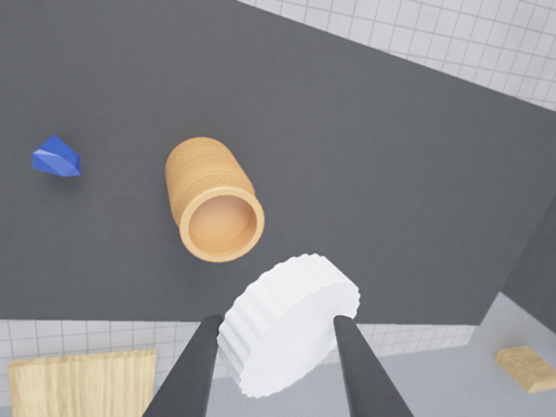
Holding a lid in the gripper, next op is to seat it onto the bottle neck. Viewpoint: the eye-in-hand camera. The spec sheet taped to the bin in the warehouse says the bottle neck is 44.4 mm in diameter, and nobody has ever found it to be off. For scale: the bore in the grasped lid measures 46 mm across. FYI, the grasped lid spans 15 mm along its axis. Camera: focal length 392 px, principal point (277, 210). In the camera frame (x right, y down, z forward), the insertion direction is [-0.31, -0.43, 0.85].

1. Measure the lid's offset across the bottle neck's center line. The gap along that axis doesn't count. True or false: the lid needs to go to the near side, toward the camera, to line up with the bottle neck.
False
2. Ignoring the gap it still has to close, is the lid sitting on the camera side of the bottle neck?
Yes
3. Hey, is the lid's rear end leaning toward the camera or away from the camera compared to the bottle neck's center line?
Away
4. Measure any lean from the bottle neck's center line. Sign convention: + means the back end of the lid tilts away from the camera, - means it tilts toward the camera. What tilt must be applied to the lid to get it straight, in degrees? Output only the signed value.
-16.9
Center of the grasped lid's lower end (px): (278, 311)
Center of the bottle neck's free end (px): (223, 226)
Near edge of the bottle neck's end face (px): (208, 192)
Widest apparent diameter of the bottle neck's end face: 82 px
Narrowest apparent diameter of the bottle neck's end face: 70 px
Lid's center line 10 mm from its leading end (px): (295, 331)
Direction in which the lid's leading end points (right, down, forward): [-0.59, -0.53, 0.61]
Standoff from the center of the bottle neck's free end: 75.9 mm
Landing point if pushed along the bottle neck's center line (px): (233, 217)
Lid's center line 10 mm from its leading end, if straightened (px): (287, 330)
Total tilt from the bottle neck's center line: 21.9°
